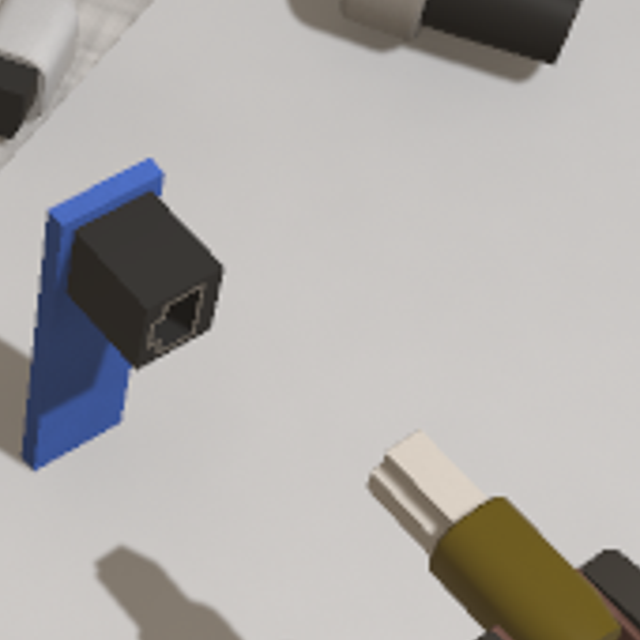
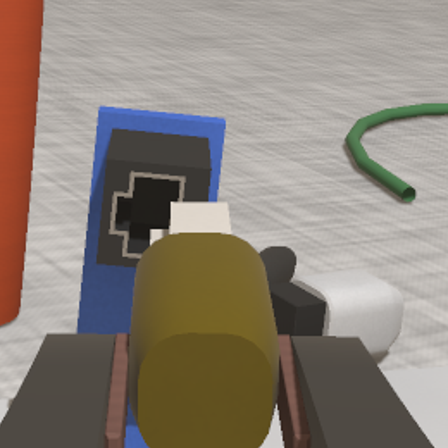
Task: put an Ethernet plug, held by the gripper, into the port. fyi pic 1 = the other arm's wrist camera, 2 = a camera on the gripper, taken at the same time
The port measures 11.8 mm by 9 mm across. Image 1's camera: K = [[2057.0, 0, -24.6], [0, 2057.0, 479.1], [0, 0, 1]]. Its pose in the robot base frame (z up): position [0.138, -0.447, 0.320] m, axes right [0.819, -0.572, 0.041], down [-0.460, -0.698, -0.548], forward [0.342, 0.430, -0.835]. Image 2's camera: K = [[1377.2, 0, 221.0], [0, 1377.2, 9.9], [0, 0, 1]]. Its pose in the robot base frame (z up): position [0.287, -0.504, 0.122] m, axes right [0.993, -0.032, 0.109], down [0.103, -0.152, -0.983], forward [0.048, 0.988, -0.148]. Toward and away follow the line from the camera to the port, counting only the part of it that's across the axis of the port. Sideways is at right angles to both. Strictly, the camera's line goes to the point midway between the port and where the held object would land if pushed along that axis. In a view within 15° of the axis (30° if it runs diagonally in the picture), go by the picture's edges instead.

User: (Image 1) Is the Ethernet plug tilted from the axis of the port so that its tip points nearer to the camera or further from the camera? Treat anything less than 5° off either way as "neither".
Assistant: neither

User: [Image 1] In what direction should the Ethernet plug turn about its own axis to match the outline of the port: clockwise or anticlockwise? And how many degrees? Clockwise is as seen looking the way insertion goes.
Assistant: clockwise, 4.9°

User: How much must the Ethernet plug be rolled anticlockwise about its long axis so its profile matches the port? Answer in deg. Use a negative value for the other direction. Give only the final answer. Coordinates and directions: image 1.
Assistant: -4.9

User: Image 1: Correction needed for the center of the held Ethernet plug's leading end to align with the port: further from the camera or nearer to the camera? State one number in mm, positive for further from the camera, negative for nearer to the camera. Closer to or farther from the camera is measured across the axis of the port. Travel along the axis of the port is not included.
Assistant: 6.2

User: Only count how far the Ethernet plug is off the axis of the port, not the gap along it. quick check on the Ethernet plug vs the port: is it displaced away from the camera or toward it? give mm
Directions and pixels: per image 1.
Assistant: toward the camera, 6.2 mm

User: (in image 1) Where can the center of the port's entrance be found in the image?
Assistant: (179,319)

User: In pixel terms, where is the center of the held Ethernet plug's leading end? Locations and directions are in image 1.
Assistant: (396,460)

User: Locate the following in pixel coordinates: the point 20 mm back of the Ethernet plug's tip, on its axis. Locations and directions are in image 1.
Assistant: (488,556)

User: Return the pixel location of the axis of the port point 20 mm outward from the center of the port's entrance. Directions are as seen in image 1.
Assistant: (258,404)

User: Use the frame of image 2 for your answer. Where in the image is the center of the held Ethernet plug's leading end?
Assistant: (197,250)

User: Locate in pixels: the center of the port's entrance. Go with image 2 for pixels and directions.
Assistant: (153,216)

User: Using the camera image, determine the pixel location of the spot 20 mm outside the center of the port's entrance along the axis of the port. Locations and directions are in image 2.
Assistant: (151,261)

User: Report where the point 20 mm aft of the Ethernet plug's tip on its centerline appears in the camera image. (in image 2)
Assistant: (201,313)

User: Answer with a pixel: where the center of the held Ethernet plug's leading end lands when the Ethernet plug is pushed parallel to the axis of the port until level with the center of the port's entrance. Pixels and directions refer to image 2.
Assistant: (193,153)

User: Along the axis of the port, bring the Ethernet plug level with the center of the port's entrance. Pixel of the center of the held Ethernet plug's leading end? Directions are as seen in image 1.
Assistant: (212,266)

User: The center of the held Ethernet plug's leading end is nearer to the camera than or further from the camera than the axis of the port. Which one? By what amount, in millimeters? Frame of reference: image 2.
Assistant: nearer, 9.6 mm

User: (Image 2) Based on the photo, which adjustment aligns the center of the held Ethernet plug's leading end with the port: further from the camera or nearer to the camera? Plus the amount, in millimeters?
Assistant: further, 9.6 mm
